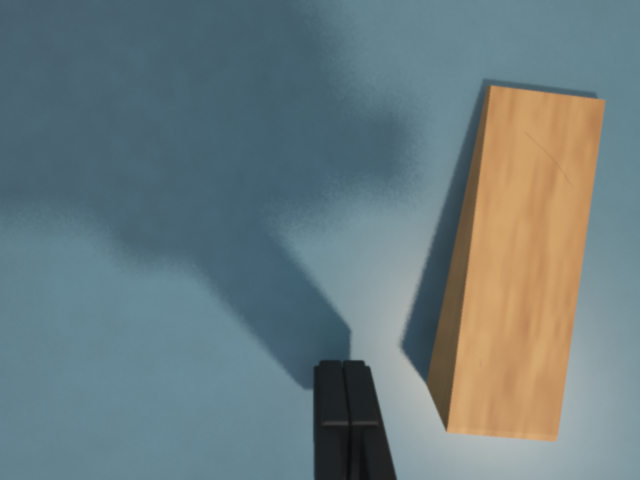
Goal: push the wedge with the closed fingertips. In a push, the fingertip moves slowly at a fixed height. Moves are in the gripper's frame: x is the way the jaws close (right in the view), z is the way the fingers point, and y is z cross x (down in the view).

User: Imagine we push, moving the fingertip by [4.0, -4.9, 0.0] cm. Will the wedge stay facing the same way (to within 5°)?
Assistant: No

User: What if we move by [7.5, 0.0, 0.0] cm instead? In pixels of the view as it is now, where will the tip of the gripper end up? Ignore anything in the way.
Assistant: [590, 392]

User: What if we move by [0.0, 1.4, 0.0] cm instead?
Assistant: [339, 432]

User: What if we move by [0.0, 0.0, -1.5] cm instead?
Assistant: [344, 426]
